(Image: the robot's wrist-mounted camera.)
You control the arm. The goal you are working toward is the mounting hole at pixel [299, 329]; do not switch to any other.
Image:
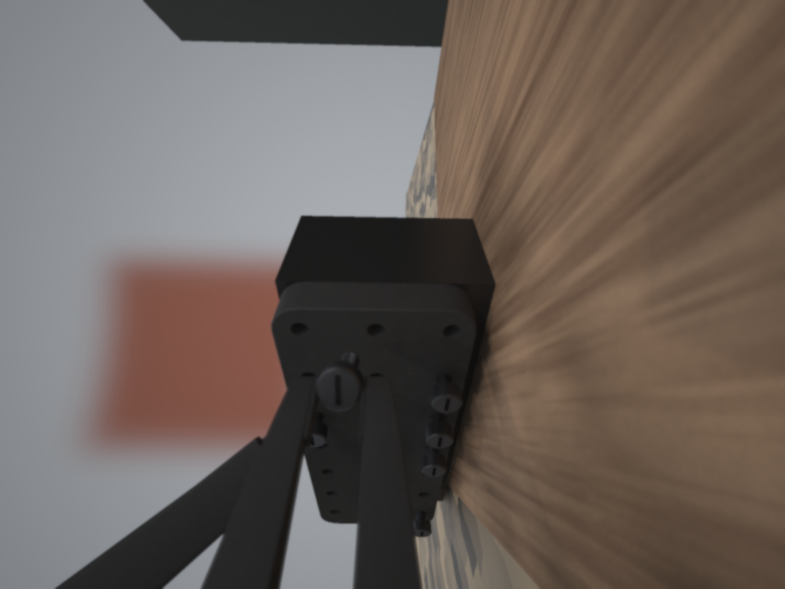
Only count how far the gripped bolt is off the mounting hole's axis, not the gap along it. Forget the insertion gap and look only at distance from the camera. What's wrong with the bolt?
Too close to the camera.
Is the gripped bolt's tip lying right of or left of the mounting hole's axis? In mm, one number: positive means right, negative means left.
17.9
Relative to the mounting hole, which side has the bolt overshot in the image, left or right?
Right
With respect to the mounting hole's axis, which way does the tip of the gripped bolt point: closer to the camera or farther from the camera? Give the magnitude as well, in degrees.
Farther, 31.7°
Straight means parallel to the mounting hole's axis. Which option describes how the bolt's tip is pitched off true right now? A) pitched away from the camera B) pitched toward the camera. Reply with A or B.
A
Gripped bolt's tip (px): x=350, y=360
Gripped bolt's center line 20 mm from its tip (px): x=340, y=383
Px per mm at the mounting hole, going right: 3.0
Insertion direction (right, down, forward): [0.00, -0.64, 0.77]
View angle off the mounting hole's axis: 46.5°
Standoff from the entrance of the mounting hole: 13.8 mm
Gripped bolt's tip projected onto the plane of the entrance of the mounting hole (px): x=353, y=329
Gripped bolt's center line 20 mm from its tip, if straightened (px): x=343, y=418
